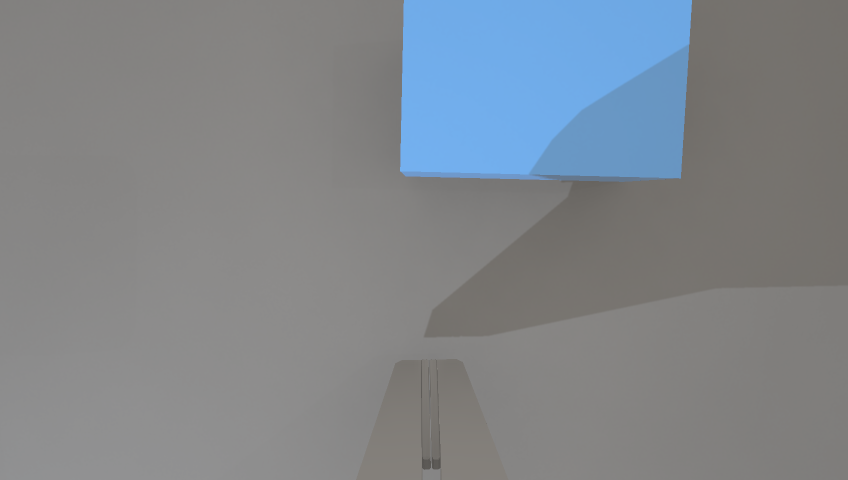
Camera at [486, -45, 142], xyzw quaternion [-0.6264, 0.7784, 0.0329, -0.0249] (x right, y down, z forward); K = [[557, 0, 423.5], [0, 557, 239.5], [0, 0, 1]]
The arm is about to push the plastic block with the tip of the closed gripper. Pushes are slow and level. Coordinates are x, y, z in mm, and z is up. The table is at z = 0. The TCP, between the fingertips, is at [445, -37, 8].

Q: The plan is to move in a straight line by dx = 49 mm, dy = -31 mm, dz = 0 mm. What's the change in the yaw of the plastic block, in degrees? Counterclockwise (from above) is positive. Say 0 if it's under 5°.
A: 0

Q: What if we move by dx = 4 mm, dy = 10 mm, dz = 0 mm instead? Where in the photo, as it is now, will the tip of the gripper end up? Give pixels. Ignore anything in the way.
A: [387, 358]
